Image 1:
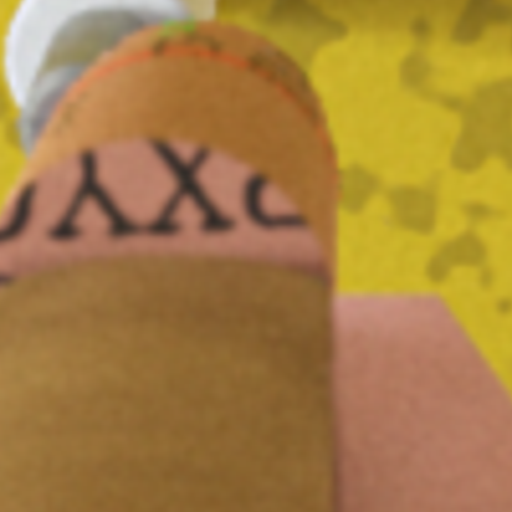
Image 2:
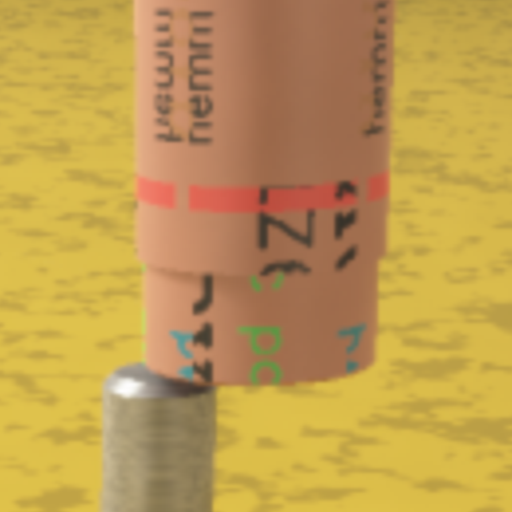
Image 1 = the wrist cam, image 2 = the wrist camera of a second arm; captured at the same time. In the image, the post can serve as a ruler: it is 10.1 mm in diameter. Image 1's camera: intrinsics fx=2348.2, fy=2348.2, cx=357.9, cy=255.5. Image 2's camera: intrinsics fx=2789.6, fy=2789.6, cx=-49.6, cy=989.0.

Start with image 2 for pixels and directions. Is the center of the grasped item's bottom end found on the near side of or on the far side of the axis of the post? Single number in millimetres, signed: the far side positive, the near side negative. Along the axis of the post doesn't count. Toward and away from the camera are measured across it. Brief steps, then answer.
Image 2: leading end at [259, 362], post at [160, 372]
Image 1: leading end at [198, 150], post at [84, 131]
Let g be the gap along the axis, d the offset away from image 2's camera, and s the offset to the right in image 2
s ≈ 8.6 mm
In image 2 it looks 1.0 mm out along the axis: 0.97 g + 0.24 d = 1.0
In image 1 it looks -1.2 mm out along the axis: 0.28 g - 0.92 d - 0.26 s = -1.2
Solving: g = 1.2 mm, d = -0.8 mm
So: -0.8

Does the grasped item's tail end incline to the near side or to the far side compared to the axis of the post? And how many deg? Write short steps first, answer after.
Leading end at [259, 362]
20 mm back along its center line: [262, 125]
If it were straight, that would be at [269, 126]
The difference has a component of 1.3 px to the far side
At about 1.94 px/mm, that's 1.3 / 1.94 = 0.7 mm
Its tail end leans asin(0.7 / 20) = 2° that way, so its leading end points to the near side
So: far side, 2 degrees

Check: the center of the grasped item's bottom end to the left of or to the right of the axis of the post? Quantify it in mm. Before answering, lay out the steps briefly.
Leading end at [259, 362], post at [160, 372]
Gap along the axis ≈ 1.2 mm
Pushed straight on, it lands at [259, 376]
Its miss has a component of 98.4 px right
Scale that way ≈ 11.4 px/mm
Offset = 98.4 / 11.4 = 8.6 mm
So: right, 8.6 mm
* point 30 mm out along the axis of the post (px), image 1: [45, 257]
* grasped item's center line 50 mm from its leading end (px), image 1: [138, 371]
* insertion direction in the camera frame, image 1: [-0.03, -0.32, 0.95]
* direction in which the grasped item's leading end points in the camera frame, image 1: [0.00, -0.29, 0.96]
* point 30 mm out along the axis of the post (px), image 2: [170, 15]
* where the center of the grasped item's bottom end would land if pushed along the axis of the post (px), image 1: [198, 145]

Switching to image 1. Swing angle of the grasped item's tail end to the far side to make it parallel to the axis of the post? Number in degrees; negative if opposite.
+2

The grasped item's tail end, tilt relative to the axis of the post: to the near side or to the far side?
near side
